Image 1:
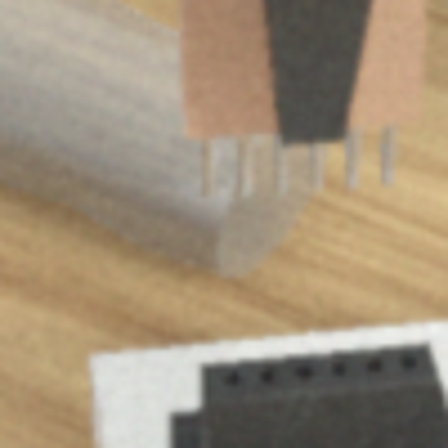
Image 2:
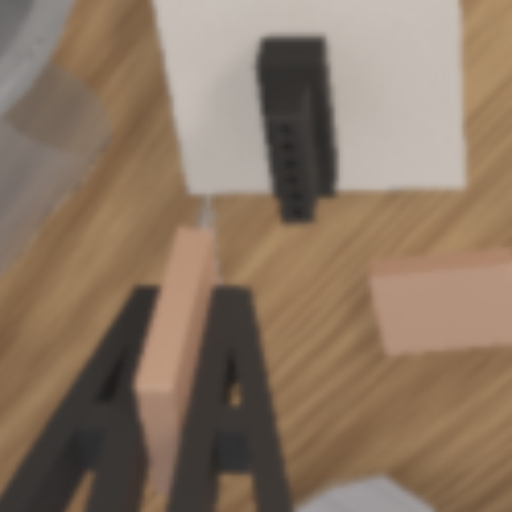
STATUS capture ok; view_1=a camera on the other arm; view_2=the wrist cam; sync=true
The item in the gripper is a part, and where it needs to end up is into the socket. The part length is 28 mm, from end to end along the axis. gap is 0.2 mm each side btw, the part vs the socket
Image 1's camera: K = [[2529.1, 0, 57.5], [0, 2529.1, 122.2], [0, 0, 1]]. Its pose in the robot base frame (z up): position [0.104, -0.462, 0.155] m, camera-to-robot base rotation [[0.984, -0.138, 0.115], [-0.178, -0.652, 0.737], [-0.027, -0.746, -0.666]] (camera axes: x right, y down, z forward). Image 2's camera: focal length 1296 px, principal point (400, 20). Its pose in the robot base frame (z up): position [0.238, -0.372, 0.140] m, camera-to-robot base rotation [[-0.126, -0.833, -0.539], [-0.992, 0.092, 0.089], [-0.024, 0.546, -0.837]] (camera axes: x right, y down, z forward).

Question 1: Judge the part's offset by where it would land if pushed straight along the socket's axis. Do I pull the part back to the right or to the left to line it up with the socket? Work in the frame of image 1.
right
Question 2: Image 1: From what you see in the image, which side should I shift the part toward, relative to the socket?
The right
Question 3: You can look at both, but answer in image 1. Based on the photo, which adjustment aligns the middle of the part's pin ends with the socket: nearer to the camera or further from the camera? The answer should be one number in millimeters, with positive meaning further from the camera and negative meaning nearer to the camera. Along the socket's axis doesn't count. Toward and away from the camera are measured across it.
-7.6
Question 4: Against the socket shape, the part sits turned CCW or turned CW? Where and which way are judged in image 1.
CW
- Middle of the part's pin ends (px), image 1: (298, 187)
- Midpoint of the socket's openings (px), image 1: (321, 369)
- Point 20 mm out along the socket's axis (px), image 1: (333, 164)
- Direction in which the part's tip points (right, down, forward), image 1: [0.05, 0.76, 0.64]
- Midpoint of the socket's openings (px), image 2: (290, 173)
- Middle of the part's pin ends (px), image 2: (213, 239)
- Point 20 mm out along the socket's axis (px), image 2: (273, 294)
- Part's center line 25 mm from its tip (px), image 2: (168, 419)
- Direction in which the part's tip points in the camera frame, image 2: [0.05, -0.56, 0.82]
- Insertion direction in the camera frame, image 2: [0.02, -0.55, 0.84]
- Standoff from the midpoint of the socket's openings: 10.5 mm
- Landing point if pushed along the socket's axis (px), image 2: (225, 178)
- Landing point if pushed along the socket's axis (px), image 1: (293, 291)
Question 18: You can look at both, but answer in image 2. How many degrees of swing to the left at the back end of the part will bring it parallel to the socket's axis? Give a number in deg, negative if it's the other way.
-1
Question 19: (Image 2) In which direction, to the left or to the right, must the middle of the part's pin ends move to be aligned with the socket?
Right
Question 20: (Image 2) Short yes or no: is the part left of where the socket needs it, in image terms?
Yes
